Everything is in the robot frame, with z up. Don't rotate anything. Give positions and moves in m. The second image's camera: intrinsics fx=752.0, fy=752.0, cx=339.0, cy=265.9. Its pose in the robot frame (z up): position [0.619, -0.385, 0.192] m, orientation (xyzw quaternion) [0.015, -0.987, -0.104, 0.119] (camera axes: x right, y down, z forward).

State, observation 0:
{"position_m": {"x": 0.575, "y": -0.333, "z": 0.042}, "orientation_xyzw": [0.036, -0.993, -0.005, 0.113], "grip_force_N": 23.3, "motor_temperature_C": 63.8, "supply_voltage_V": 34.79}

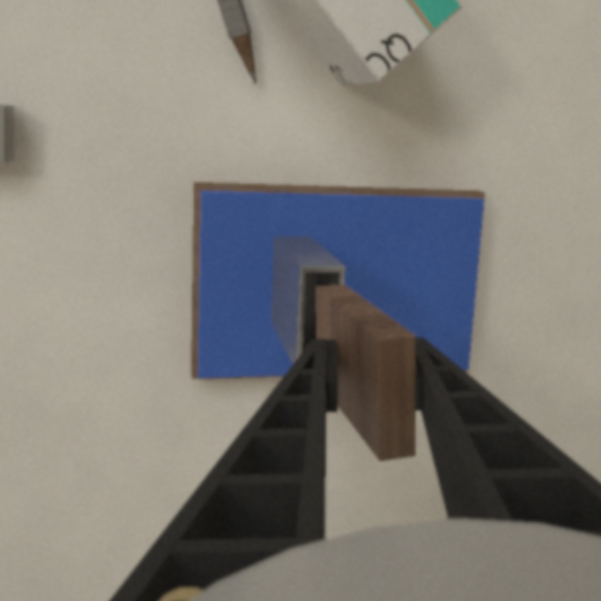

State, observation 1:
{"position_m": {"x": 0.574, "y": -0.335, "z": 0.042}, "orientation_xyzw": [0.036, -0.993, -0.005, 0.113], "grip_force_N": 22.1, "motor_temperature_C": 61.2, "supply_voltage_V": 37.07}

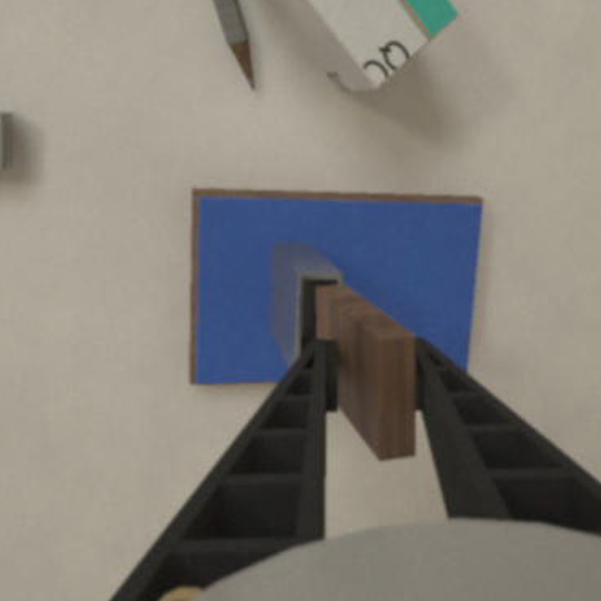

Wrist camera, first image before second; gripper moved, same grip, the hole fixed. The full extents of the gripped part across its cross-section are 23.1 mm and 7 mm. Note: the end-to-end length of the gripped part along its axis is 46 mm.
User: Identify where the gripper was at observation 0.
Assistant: {"x": 0.575, "y": -0.333, "z": 0.042}
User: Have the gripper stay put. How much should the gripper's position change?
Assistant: {"x": 0.000, "y": 0.000, "z": 0.000}
